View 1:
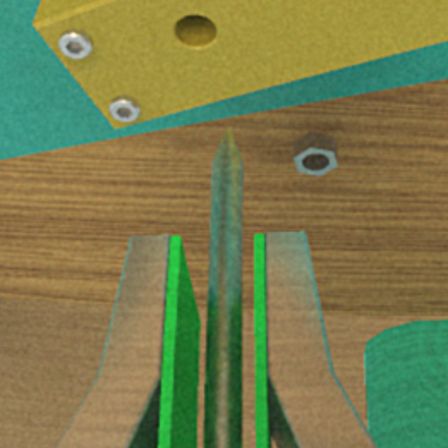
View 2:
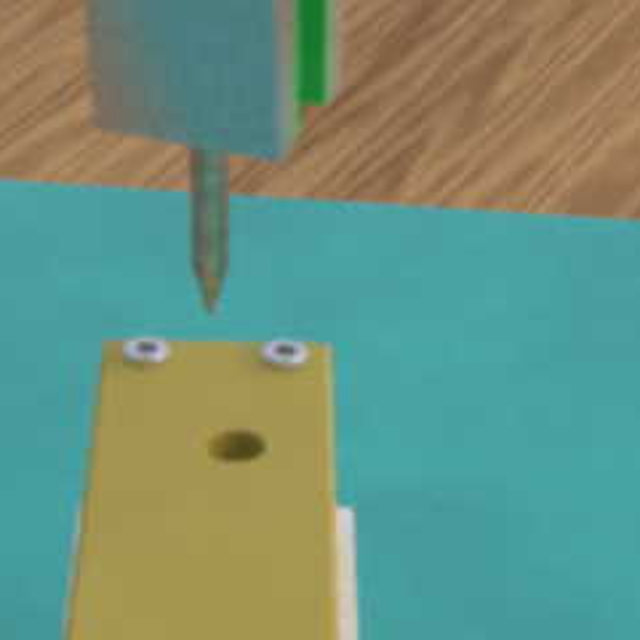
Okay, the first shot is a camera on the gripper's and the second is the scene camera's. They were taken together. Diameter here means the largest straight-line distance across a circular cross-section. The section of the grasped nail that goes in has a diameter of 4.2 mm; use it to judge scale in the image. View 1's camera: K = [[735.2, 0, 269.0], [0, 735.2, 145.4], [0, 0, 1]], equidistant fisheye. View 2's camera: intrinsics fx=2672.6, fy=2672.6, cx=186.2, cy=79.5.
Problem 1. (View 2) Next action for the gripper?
Move the grasped nail 3 mm right and 5 mm farther from the camera. Then guide it straight in.
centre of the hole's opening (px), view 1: [195, 32]
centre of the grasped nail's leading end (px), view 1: [228, 128]
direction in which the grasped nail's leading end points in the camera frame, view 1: [-0.02, -0.76, 0.64]
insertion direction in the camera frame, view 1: [0.01, -0.77, 0.64]
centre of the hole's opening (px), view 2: [234, 444]
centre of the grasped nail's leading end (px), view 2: [210, 313]
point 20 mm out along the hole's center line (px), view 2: [235, 286]
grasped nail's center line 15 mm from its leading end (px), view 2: [209, 189]
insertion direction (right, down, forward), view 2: [0.00, 0.92, 0.40]
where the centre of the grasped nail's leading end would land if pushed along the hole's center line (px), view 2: [209, 470]
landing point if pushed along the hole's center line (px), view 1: [234, 34]
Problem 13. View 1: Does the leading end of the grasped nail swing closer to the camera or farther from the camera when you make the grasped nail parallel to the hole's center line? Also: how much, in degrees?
0°
